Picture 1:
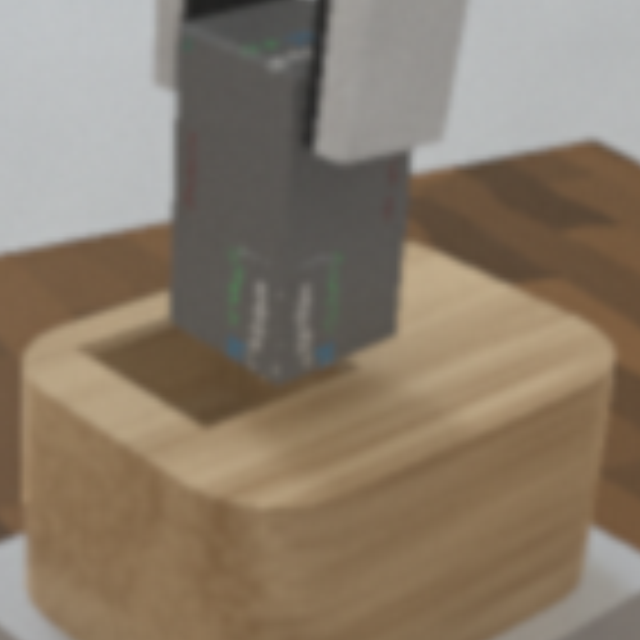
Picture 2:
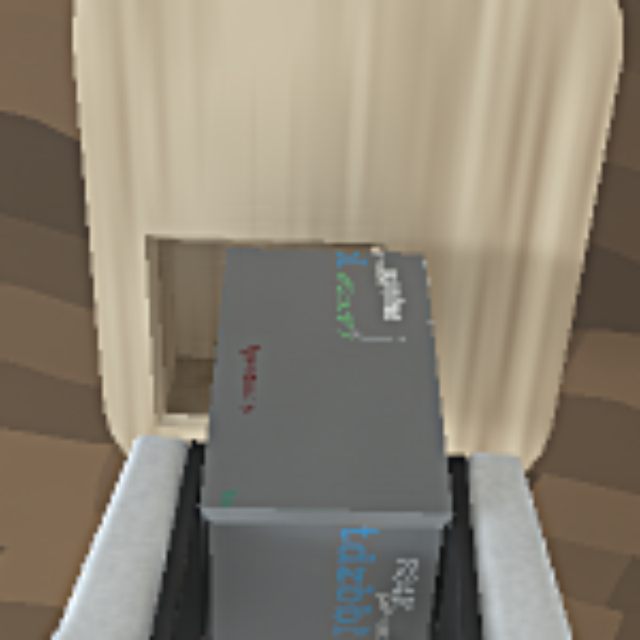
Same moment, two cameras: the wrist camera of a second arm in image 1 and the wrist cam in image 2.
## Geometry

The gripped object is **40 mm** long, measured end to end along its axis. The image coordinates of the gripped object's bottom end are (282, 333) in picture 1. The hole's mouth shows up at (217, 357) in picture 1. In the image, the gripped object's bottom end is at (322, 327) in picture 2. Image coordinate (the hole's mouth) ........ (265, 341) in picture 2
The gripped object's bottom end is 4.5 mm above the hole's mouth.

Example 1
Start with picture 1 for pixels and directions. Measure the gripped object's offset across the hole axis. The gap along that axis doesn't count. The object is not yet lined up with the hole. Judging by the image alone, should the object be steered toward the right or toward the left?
Toward the left
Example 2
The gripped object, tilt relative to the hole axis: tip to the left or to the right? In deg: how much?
0°
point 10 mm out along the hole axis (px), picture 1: (220, 286)
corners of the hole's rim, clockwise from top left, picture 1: (86, 348), (227, 300), (349, 366), (206, 422)
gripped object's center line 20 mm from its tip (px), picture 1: (290, 188)
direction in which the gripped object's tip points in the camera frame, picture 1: [-0.04, 0.90, 0.43]
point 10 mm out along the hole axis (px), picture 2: (259, 393)
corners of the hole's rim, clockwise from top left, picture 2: (155, 244), (377, 253), (364, 428), (164, 419)
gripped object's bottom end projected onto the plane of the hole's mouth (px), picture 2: (323, 304)
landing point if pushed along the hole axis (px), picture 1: (280, 365)
